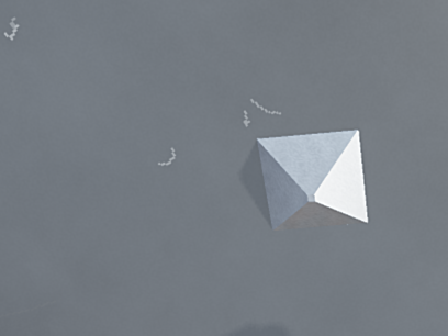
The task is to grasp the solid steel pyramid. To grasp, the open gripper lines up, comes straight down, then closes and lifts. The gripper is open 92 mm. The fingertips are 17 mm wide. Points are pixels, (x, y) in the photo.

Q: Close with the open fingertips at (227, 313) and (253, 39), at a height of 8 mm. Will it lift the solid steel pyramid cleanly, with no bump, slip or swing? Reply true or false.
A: false
